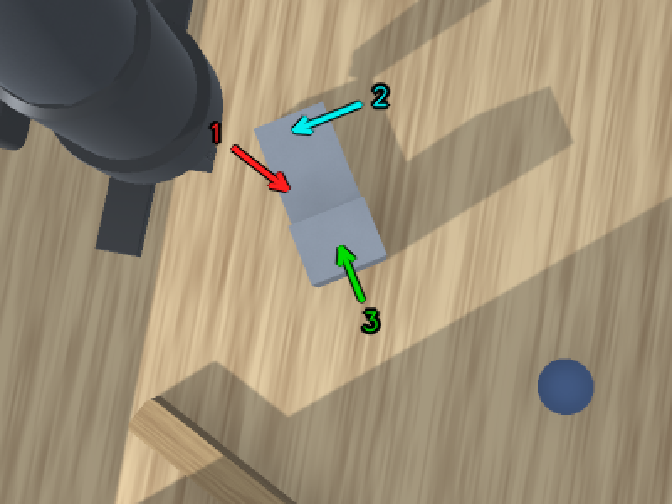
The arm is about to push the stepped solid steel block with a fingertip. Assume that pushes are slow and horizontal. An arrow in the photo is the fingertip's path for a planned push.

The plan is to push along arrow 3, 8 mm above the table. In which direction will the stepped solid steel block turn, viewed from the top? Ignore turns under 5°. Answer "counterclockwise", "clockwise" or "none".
none
